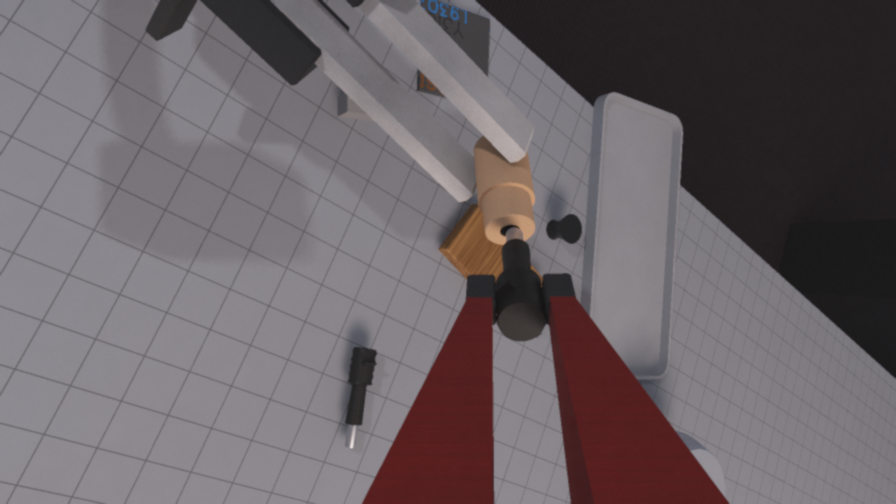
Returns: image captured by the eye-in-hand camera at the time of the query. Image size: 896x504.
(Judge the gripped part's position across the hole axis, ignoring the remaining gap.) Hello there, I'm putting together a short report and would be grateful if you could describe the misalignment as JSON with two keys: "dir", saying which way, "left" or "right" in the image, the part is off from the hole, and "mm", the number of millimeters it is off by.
{"dir": "right", "mm": 1}
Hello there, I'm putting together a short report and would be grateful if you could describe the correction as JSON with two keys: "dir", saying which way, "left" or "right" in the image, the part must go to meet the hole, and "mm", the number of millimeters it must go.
{"dir": "left", "mm": 1}
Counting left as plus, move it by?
1 mm
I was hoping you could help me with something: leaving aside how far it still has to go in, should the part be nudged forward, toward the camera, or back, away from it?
back
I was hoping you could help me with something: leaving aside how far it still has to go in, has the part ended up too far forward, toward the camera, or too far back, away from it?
forward
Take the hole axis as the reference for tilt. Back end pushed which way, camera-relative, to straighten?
Away from the camera.
